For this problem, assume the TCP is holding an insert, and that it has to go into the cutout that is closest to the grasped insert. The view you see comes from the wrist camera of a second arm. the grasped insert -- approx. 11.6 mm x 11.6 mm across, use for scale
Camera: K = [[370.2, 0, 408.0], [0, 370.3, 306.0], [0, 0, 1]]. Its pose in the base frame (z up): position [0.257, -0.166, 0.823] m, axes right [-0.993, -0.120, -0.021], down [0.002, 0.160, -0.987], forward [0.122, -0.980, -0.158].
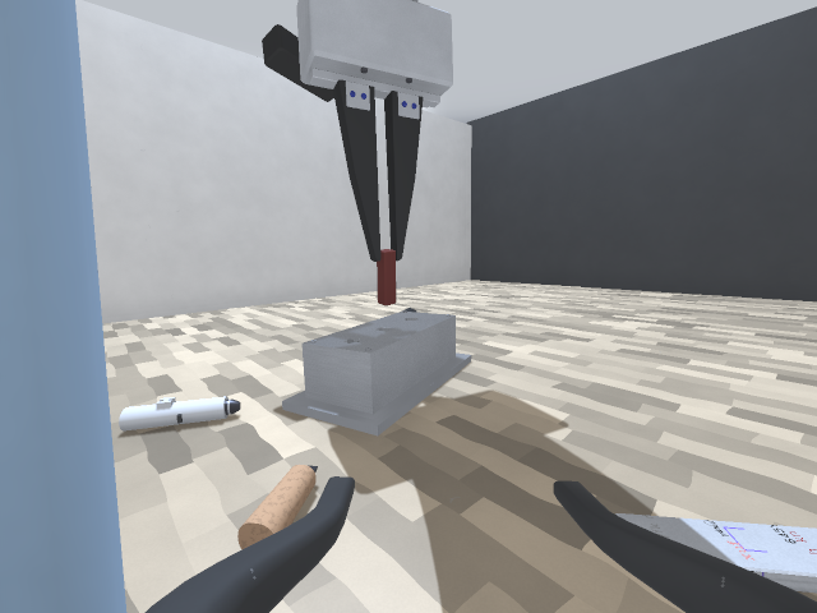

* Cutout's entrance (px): [385, 328]
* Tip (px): [386, 303]
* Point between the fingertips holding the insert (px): [386, 261]
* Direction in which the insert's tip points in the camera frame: [-0.01, 0.95, 0.30]
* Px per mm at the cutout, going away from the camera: 0.3
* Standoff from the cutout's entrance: 19.8 mm
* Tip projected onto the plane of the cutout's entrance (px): [387, 327]
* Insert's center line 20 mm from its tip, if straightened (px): [386, 277]
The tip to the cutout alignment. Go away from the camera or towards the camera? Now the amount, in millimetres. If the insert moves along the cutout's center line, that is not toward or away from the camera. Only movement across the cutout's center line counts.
Unclear from this view: somewhere between 6.0 mm towards and 13.0 mm away. A closer look or another angle would help.
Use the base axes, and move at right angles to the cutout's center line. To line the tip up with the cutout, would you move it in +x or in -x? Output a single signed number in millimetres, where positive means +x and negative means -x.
1.1
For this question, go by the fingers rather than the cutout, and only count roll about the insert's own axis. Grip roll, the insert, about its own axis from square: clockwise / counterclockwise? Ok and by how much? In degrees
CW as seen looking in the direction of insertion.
Unclear from this view: somewhere between 7° clockwise and 34° counterclockwise. I'd look again from closer, or from another side.
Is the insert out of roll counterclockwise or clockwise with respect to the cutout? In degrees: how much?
Hard to tell from this view: somewhere between 56° clockwise and 15° clockwise. A closer look or another angle would help.
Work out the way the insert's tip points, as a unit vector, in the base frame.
[0.05, -0.15, -0.99]
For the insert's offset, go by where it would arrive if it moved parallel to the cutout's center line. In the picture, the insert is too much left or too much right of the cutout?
Too much right
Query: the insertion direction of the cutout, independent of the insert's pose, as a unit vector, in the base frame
[0.00, 0.00, -1.00]
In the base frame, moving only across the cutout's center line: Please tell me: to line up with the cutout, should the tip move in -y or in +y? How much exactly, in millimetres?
Hard to tell from this view: probably between 8.0 mm -y and 7.0 mm +y. I'd look again from closer, or from another side.
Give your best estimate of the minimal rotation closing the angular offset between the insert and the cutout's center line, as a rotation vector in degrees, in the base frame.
[8, 3, 0]
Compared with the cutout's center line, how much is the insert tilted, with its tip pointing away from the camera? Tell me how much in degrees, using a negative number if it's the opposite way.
9
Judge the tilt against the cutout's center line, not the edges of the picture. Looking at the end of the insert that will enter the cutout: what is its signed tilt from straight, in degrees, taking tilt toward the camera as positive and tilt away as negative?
-9°
